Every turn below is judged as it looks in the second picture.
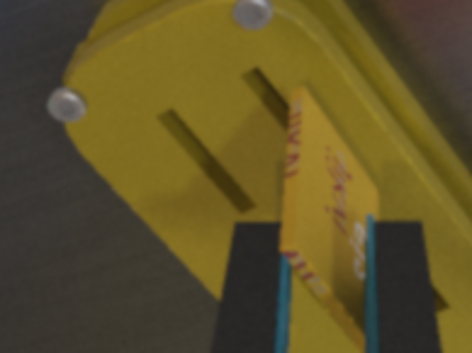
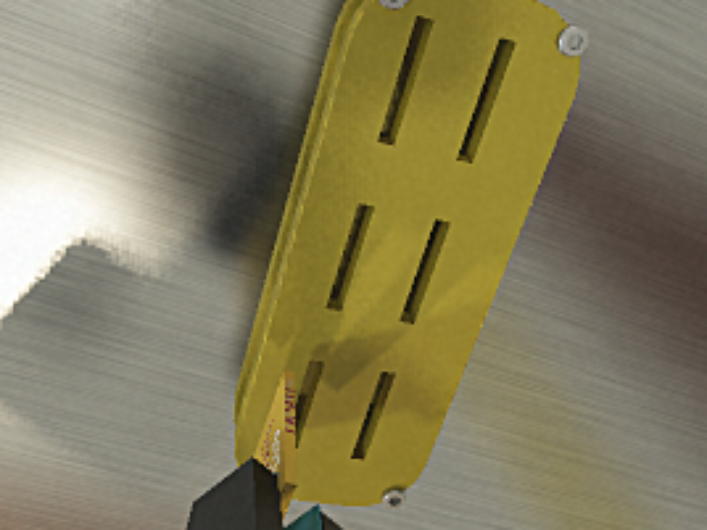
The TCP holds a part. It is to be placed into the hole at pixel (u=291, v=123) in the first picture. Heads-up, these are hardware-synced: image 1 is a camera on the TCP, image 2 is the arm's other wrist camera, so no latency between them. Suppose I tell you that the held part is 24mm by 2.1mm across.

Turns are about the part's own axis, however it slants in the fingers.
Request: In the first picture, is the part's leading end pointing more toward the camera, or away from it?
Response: away
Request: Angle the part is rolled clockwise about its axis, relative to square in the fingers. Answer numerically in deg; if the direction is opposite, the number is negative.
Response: -30
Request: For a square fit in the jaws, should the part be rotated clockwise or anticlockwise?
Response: clockwise
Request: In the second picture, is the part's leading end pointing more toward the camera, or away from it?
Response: away
